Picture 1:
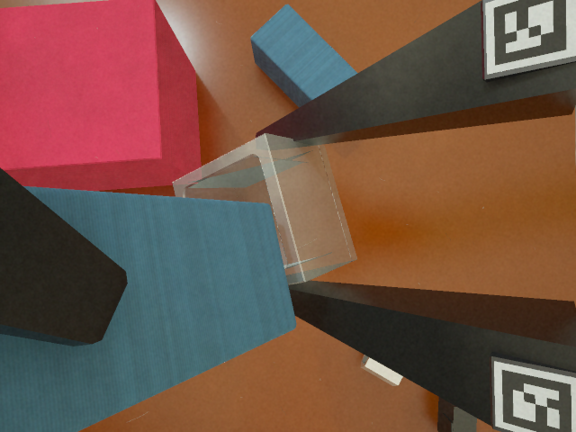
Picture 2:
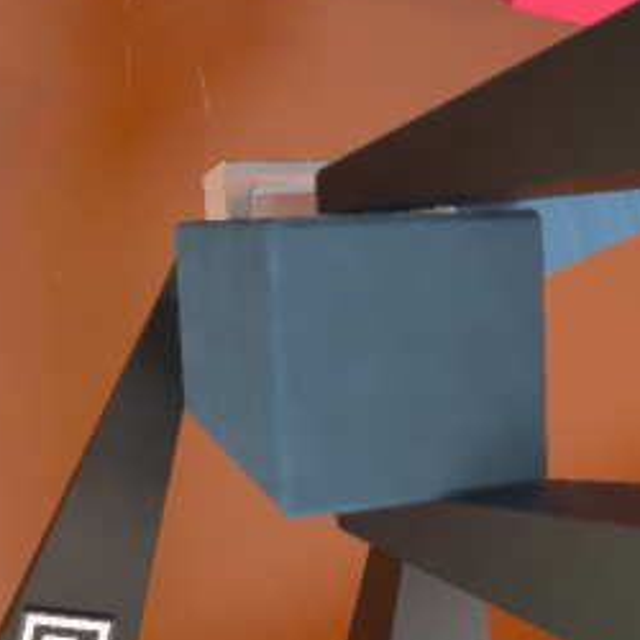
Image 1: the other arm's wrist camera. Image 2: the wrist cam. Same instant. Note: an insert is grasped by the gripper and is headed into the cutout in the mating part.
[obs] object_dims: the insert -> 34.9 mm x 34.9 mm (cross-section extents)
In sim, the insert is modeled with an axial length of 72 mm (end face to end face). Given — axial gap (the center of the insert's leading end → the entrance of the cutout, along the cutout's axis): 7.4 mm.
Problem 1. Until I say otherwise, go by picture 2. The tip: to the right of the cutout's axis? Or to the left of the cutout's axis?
left
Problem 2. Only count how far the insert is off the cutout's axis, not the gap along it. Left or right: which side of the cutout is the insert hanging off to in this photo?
left
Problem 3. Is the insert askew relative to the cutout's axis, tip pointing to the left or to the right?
left
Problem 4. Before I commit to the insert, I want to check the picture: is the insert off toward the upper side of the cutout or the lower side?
It's off toward the lower side in the picture.
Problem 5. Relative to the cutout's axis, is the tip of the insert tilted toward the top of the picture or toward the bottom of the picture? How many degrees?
1° up
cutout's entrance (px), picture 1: [229, 225]
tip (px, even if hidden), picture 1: [238, 274]
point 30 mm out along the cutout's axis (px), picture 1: [149, 236]
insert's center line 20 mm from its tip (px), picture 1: [185, 284]
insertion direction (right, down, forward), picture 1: [0.55, -0.06, 0.83]
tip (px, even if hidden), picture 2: [274, 312]
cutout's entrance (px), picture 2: [347, 276]
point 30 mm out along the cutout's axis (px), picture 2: [389, 281]
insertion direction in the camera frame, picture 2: [-0.29, -0.06, 0.96]
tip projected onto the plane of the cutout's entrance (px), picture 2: [267, 310]
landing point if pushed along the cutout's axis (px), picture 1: [254, 269]
